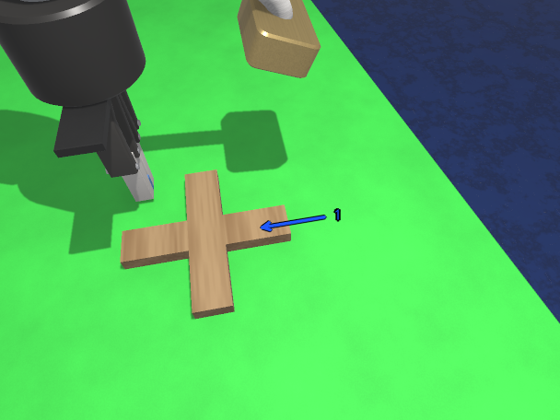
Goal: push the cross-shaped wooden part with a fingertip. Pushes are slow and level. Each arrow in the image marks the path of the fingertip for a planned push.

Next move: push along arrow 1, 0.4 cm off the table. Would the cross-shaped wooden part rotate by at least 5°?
No
